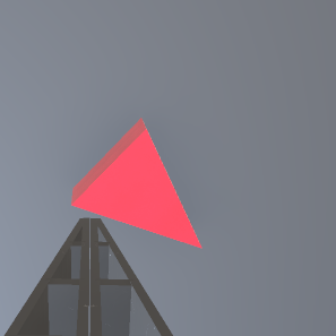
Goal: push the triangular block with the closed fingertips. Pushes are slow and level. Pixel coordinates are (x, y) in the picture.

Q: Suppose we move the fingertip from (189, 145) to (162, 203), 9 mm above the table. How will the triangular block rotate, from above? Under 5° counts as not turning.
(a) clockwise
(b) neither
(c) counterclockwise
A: a

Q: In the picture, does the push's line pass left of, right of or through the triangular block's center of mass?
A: Right of it

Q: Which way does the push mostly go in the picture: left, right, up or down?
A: down
